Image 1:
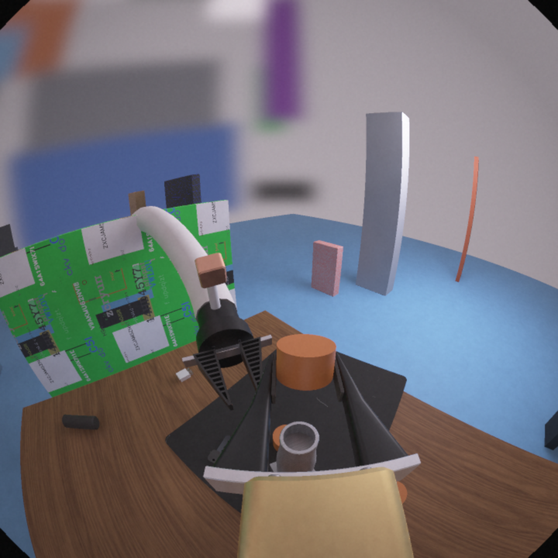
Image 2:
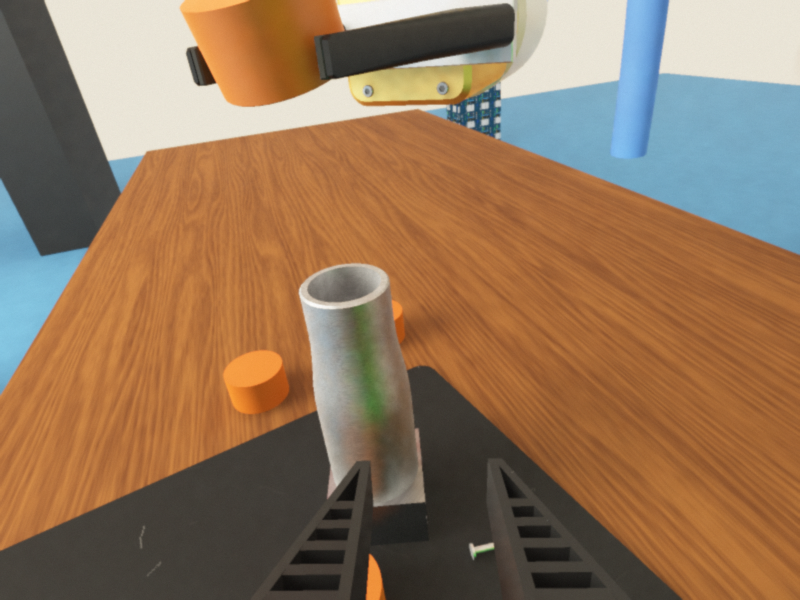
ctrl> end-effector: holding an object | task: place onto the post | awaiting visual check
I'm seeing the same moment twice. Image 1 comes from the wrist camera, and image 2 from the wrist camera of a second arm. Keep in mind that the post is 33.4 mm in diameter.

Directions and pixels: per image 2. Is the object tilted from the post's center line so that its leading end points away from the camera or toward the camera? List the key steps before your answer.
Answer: If it were straight, the object would be seen about 86° from end-on
It's seen about 72° from end-on
Its top leans 86 - 72 = 14° toward the camera, so its leading end points away from the camera
Answer: away
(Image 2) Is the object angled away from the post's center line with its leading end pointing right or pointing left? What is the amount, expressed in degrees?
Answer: 11 degrees right
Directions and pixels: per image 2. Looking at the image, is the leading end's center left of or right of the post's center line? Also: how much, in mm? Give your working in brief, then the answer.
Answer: Leading end at [287, 74], post at [344, 283]
Gap along the axis ≈ 71.7 mm
Pushed straight on, it lands at [330, 296]
Its miss has a component of 15.9 px left
Scale that way ≈ 2.8 px/mm
Offset = 15.9 / 2.8 = 5.7 mm
Answer: 5.7 mm left
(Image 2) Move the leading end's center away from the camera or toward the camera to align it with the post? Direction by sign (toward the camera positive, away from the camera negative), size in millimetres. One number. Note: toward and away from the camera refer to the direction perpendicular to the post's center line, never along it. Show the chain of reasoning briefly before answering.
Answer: Image 2: leading end at [287, 74], post at [344, 283]
Image 1: leading end at [304, 375], post at [299, 437]
Let g be the gap along the axis, d the offset away from image 2's camera, and s the offset to the right in image 2
s ≈ -5.7 mm
In image 2 it looks 59.7 mm out along the axis: 0.89 g + 0.46 d + 0.01 s = 59.7
In image 1 it looks 41.1 mm out along the axis: 0.45 g - 0.64 d - 0.62 s = 41.1
Solving: g = 71.5 mm, d = -8.4 mm
Answer: -8.4
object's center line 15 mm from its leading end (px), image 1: [305, 355]
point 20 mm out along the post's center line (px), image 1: [300, 426]
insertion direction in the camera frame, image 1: [0.01, 0.91, 0.41]
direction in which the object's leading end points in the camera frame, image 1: [-0.02, 0.99, 0.12]
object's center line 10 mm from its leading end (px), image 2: [272, 35]
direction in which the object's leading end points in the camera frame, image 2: [0.23, 0.67, 0.71]
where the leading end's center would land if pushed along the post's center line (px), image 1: [298, 427]
